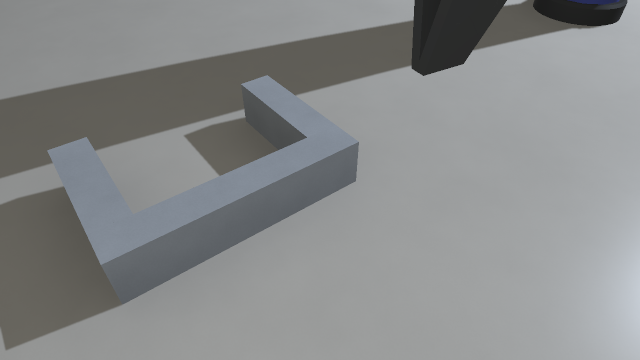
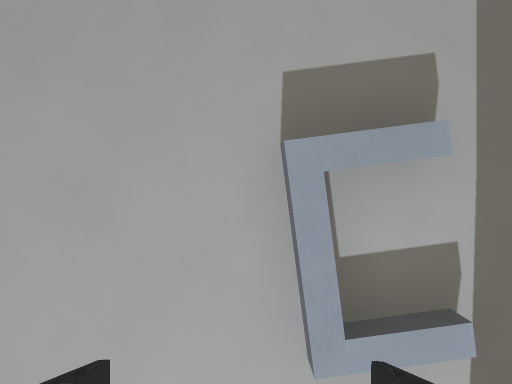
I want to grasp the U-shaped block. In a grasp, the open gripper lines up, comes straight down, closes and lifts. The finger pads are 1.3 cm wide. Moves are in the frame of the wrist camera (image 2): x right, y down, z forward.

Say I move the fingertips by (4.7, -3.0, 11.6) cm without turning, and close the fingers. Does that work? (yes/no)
yes

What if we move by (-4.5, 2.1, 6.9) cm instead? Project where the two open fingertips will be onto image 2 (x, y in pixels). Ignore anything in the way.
(67, 361) and (252, 362)

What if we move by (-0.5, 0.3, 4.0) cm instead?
(128, 346) and (338, 347)
